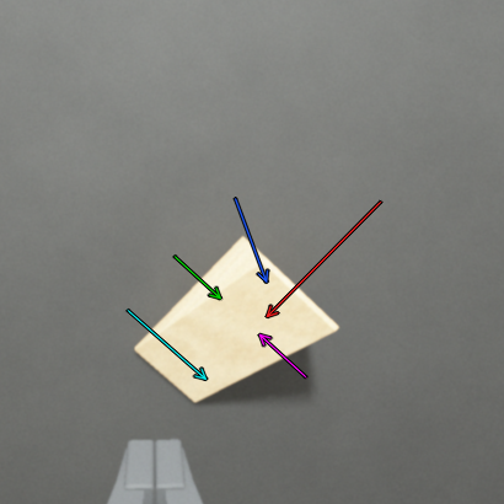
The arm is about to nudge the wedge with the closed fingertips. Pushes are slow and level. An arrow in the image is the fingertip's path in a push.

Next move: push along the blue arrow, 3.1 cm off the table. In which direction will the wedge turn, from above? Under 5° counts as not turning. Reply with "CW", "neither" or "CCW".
CW
